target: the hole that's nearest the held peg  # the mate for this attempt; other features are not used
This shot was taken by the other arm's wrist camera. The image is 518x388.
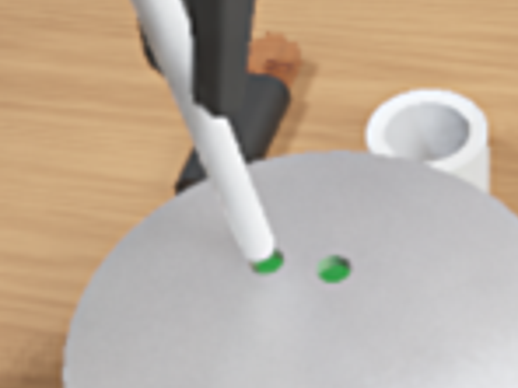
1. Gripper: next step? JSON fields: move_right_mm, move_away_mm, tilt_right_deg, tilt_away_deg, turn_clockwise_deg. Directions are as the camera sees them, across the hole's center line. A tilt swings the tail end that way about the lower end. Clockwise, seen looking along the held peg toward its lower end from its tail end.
{"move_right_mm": 0.9, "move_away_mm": -0.9, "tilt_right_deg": 4, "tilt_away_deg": 11, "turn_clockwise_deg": 0}
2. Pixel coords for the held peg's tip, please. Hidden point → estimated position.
(257, 247)
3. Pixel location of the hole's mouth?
(266, 261)
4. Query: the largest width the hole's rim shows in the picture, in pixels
36 px
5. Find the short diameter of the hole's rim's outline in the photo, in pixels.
26 px
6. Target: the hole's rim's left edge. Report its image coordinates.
(249, 265)
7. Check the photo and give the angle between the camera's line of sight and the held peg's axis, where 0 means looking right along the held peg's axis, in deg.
31 degrees
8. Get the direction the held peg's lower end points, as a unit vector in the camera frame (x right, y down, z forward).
[0.07, 0.41, 0.91]
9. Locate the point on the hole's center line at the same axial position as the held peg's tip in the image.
(263, 249)
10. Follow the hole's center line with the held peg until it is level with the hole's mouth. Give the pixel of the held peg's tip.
(260, 258)
